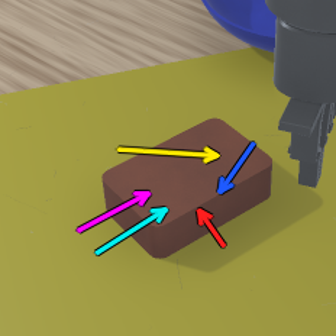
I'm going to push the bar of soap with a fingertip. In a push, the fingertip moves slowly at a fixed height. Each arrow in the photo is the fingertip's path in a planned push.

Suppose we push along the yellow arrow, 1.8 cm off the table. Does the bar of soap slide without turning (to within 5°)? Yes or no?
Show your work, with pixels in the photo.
The push goes from [119, 149] to [217, 155].
In the photo, it goes mostly right.
The center of mass is at [188, 185]. Projected to the push's height, it's at [188, 179].
The push's line passes above the center of mass.
Pushing right, above the center of mass, turns it clockwise.
Answer: No
